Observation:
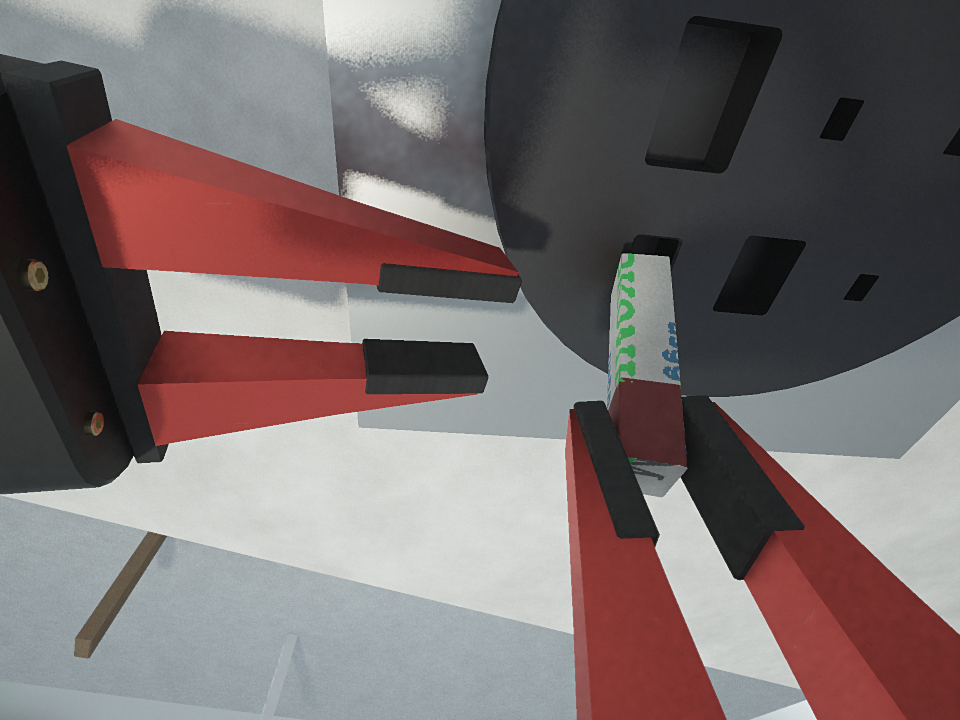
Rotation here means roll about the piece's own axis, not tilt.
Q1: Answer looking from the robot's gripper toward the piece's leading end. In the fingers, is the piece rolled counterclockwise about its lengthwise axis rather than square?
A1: Yes
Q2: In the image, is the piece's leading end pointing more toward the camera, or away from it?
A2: Away
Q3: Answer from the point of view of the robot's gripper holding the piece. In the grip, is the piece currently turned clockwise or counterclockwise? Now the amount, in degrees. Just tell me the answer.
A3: Counterclockwise, 2°
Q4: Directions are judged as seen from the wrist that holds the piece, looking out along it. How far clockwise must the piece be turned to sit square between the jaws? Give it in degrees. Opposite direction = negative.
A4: +2
